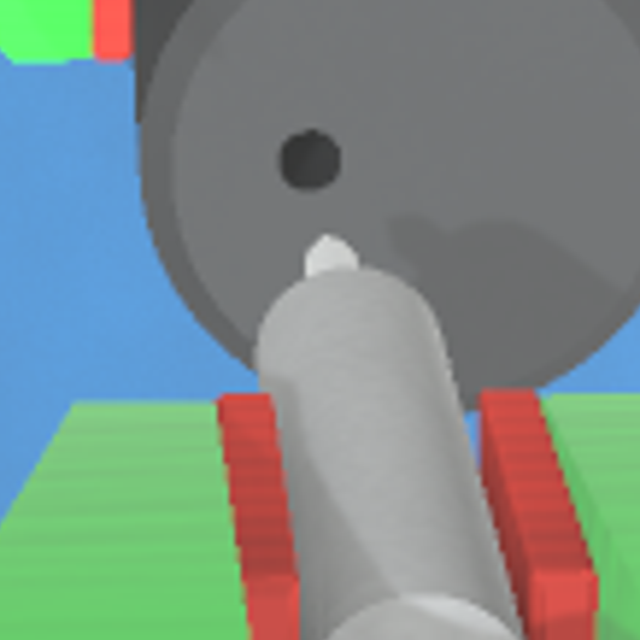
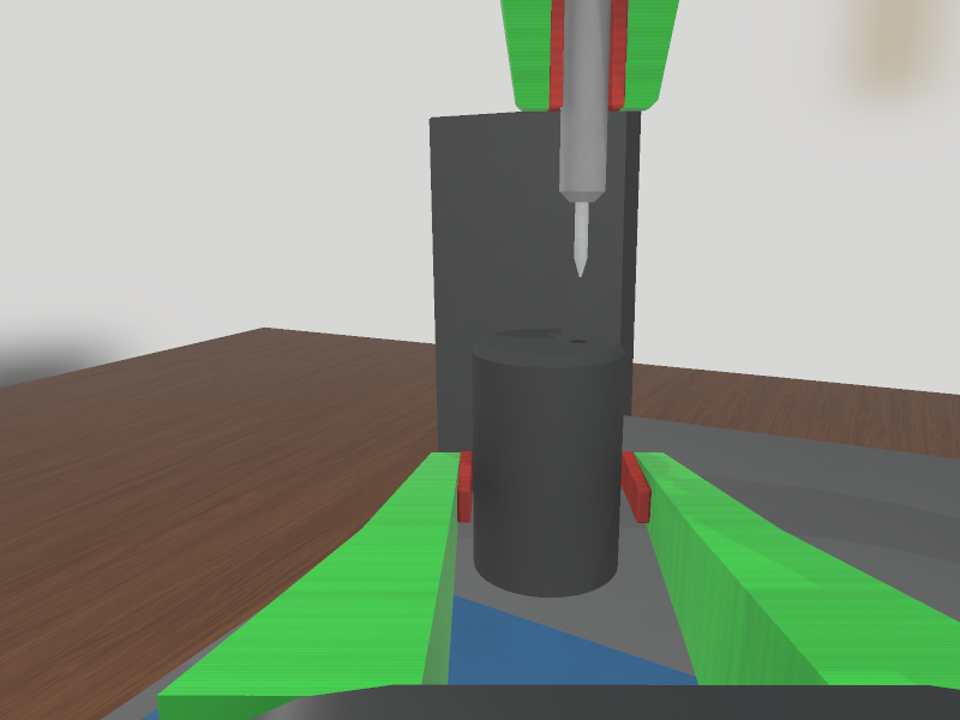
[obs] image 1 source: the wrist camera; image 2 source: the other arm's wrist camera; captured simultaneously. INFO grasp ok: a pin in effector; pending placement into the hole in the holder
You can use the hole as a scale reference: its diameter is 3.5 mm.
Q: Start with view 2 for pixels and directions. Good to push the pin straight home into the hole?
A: Yes. It's lined up and straight, so guide it straight in.
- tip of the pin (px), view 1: (325, 238)
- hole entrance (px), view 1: (309, 160)
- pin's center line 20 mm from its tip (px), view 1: (355, 385)
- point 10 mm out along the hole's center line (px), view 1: (322, 221)
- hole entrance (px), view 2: (578, 341)
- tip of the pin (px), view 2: (580, 277)
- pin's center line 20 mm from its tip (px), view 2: (582, 170)
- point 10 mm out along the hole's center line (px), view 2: (580, 290)
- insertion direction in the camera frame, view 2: [0.00, 0.98, 0.22]
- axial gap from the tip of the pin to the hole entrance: 12.6 mm
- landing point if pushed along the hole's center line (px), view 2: (578, 341)
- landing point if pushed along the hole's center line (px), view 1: (309, 160)
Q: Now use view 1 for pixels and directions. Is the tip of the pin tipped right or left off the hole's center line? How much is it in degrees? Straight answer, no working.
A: 0°
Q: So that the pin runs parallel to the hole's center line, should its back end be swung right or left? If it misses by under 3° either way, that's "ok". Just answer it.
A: ok
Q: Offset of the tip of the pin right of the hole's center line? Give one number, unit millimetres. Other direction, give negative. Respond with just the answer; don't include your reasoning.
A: 0.0
